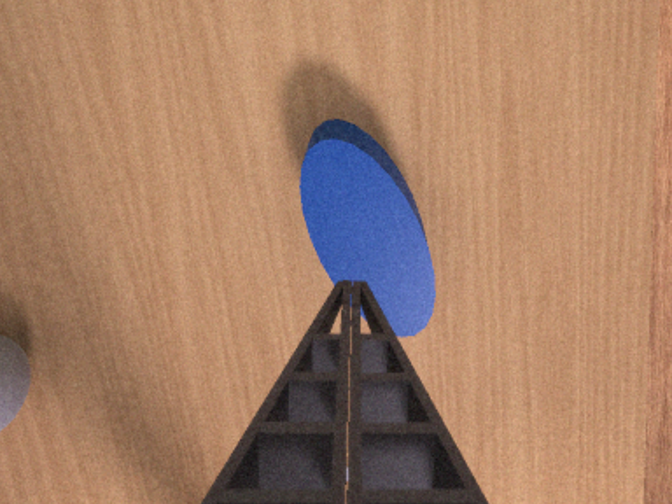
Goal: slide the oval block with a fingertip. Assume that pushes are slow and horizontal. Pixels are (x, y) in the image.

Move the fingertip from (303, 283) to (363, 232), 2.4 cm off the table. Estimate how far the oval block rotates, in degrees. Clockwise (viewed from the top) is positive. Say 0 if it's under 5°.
0
